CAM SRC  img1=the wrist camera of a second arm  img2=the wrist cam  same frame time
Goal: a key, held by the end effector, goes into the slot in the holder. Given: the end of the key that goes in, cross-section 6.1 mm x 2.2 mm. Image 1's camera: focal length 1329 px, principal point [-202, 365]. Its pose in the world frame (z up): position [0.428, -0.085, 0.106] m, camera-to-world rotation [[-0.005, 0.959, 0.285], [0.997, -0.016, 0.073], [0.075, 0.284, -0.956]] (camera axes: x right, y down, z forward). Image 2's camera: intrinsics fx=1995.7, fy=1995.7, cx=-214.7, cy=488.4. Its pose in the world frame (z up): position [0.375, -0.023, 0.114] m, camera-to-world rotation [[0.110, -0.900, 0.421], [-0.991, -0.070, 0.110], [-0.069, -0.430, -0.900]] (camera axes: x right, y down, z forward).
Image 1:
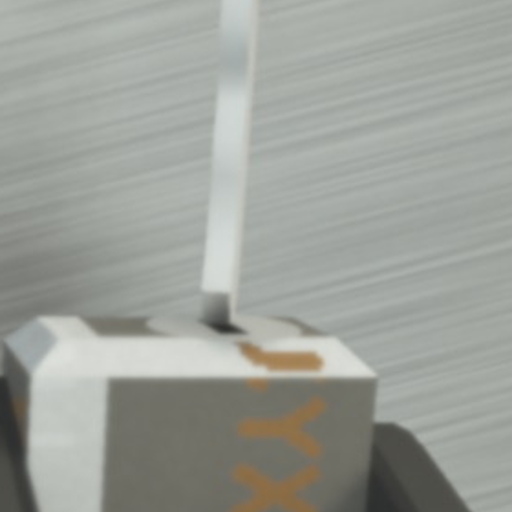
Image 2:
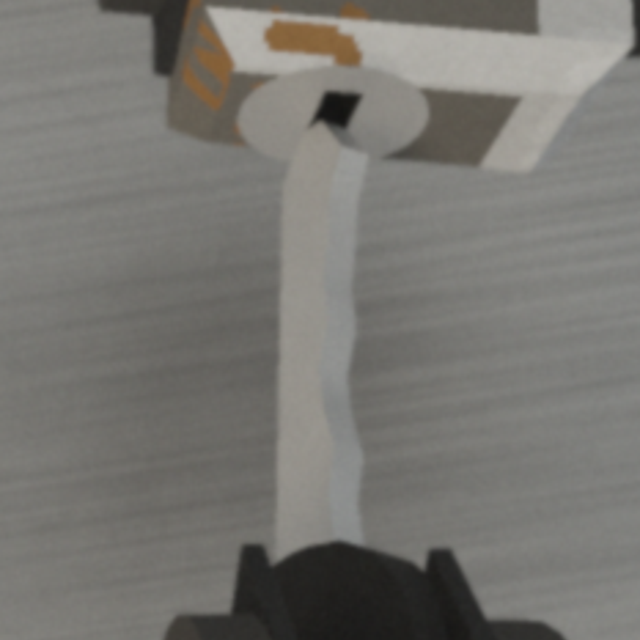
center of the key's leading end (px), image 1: [217, 322]
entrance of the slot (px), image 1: [222, 327]
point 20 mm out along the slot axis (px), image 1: [240, 76]
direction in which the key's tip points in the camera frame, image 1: [0.00, 0.98, 0.22]
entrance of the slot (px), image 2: [331, 117]
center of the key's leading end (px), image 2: [325, 131]
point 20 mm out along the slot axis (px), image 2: [329, 395]
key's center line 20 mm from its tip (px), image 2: [322, 407]
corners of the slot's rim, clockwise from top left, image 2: [325, 89], [364, 92], [338, 145], [301, 141]
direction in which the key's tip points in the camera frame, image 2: [0.11, -0.93, 0.36]
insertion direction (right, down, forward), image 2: [0.11, -0.93, 0.36]
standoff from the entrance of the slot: 0 mm
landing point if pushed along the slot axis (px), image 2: [325, 129]
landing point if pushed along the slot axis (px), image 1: [217, 323]

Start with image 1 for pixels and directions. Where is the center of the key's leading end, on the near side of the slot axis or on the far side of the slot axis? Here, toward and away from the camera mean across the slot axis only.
far side

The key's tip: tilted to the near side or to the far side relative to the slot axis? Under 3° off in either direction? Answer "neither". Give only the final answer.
neither

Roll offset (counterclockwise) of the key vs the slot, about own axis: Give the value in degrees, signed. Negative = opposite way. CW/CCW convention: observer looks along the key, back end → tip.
-24
